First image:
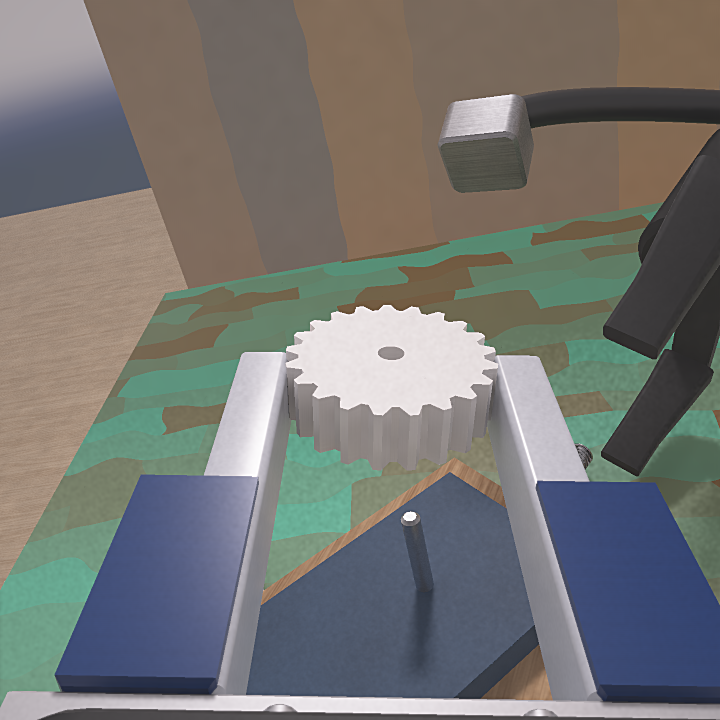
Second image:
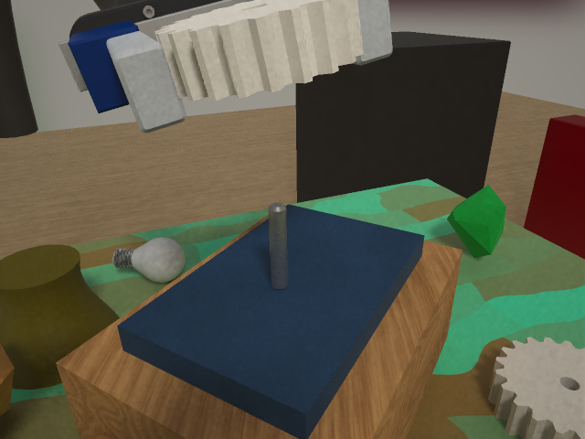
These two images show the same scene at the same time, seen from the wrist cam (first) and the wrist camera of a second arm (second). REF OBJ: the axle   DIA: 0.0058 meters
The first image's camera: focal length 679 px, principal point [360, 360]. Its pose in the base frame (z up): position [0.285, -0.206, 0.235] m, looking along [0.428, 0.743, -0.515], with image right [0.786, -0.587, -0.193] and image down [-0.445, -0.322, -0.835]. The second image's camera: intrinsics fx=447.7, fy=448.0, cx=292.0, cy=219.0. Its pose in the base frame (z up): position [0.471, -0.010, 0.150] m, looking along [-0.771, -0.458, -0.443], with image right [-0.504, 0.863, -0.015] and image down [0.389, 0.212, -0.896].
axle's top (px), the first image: [409, 516]
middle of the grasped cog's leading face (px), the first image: [389, 404]
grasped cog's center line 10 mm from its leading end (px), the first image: [390, 372]
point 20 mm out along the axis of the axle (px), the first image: [398, 465]
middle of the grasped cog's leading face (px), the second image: [268, 68]
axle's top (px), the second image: [277, 204]
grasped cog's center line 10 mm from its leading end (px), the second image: [259, 30]
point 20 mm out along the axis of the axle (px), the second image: [275, 143]
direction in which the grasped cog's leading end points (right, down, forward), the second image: [0.20, 0.84, 0.50]
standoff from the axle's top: 42 mm
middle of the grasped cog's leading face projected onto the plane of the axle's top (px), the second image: [273, 204]
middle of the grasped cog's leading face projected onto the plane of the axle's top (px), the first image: [413, 517]
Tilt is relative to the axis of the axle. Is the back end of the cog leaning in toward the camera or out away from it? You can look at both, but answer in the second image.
toward
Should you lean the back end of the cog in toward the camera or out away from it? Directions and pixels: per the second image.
away
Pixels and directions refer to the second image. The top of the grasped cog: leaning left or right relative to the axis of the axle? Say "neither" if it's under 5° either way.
left
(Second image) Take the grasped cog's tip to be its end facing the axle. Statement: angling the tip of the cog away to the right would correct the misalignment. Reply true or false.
false
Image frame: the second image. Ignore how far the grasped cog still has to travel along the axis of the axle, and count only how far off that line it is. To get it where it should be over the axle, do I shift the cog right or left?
right
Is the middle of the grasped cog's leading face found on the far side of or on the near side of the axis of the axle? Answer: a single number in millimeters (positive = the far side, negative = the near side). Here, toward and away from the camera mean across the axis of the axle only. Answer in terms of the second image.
0
